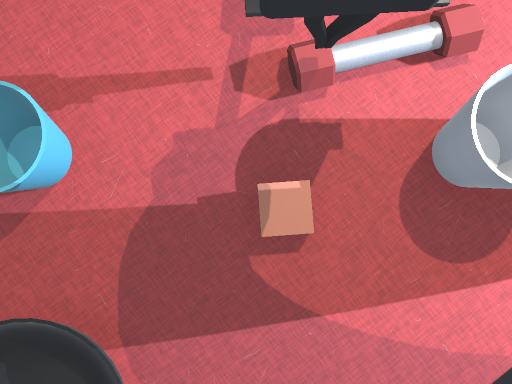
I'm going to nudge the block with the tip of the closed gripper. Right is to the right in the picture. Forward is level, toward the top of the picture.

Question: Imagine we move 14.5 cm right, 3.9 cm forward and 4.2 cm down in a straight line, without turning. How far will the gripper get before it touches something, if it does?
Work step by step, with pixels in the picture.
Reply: Path of the gripper's tip: (323, 41) to (477, 18)
Height above the table: 6.7 cm to 2.5 cm
After 11.1 cm, a finger hits the dumbbell at (444, 18).
Answer: About 11.1 cm
